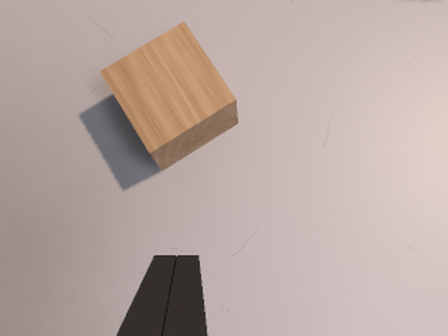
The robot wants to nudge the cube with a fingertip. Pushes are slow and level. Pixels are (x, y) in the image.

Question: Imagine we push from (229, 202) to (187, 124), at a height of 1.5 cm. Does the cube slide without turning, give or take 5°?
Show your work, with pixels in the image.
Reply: In the image, it goes mostly up.
The center of mass is at (172, 98).
The push's line passes through the center of mass.
Pushing up, through the center of mass, slides it with almost no turn.
Answer: Yes
